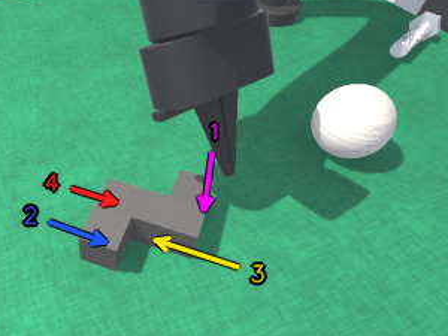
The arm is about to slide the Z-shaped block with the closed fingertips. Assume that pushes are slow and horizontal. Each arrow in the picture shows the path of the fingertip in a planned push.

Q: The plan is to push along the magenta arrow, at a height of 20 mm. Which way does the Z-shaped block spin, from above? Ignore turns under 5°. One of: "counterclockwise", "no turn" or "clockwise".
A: clockwise
